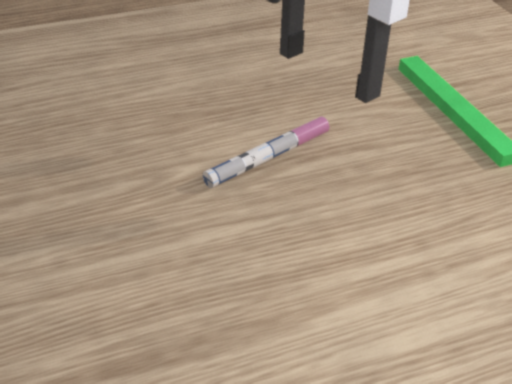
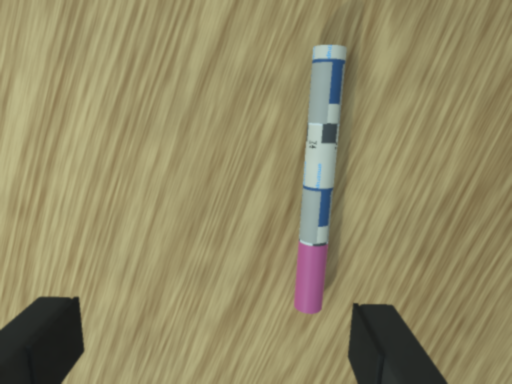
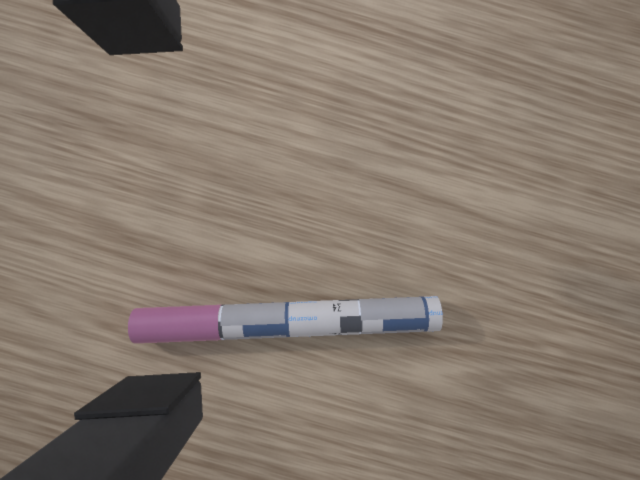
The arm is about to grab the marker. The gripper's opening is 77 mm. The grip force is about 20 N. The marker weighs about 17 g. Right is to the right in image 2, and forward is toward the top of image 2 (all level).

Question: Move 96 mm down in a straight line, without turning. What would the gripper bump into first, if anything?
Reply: The marker
